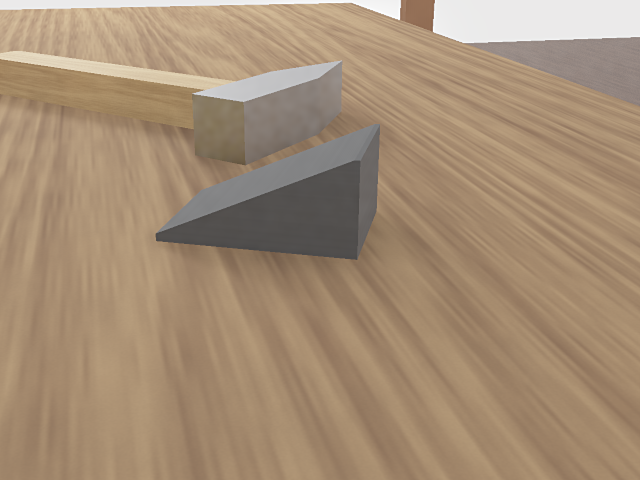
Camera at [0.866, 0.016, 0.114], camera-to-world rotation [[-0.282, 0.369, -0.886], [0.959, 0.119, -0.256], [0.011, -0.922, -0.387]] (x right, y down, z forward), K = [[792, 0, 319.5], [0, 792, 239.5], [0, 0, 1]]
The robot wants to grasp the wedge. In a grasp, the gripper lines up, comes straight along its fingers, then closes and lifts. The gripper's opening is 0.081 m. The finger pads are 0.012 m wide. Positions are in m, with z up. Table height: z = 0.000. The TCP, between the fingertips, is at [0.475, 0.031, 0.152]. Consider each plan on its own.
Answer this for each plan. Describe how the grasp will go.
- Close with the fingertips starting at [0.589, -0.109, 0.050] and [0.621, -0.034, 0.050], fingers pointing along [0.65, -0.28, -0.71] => The fingers miss it, and close on air.
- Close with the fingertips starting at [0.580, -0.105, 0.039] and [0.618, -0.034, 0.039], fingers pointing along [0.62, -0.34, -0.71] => It slips out of the fingers as they lift.
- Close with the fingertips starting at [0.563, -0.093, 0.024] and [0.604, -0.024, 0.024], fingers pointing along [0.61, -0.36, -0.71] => It slips out of the fingers as they lift.
